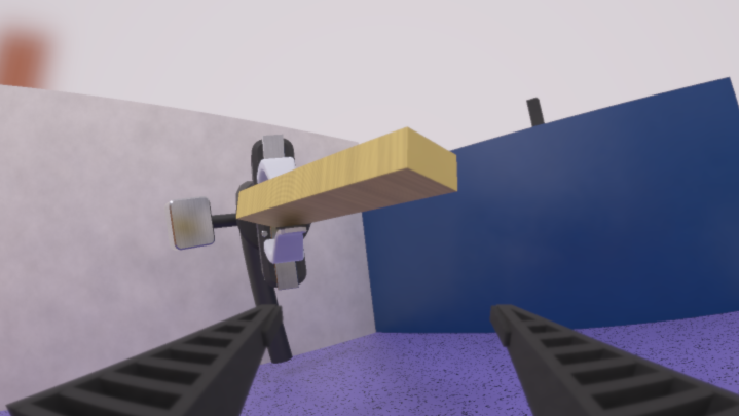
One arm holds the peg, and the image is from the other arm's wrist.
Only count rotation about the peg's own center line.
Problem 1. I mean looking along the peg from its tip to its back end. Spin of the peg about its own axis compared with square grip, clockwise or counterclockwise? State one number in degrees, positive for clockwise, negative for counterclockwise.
16
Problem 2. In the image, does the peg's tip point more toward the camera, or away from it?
toward
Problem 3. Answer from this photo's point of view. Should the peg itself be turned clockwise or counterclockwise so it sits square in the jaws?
counterclockwise
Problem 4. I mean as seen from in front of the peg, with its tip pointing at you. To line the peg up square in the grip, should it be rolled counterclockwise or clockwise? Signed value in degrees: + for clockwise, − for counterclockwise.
-16
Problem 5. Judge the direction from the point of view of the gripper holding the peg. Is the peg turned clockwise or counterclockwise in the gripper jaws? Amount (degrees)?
16 deg counterclockwise
